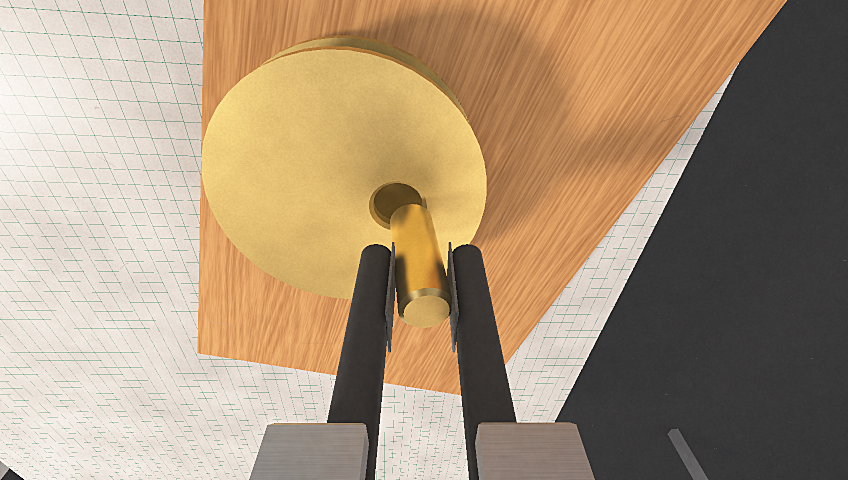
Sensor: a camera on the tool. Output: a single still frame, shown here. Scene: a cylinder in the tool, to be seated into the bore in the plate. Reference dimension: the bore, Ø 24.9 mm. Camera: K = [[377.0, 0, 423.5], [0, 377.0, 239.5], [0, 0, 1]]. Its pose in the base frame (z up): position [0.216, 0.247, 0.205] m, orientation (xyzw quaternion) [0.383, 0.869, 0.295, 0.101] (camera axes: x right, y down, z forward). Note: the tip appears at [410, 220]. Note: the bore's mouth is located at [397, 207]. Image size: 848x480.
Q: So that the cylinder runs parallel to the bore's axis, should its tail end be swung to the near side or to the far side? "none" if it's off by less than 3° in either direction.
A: none
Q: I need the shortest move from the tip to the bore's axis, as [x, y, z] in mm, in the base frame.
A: [-1.2, -9.6, 0.0]
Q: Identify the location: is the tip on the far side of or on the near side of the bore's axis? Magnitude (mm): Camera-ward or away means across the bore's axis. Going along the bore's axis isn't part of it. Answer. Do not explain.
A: far side, 7.4 mm
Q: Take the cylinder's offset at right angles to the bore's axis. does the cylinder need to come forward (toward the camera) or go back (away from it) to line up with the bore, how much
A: forward, 7.4 mm
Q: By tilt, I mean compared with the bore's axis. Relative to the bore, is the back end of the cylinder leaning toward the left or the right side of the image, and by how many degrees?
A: Toward the right side, 4 degrees
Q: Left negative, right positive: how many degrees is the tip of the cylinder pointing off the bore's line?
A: -4°
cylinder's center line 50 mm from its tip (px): [422, 287]
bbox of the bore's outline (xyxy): [372, 185, 422, 227]
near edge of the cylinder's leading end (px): [410, 205]
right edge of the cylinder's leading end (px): [427, 219]
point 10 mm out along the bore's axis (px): [397, 218]
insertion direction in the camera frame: [-0.05, -0.59, 0.80]
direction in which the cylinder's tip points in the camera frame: [-0.12, -0.59, 0.80]
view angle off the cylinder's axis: 34°
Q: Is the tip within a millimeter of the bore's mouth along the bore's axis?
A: yes
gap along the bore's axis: 0.8 mm
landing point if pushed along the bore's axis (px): [410, 219]
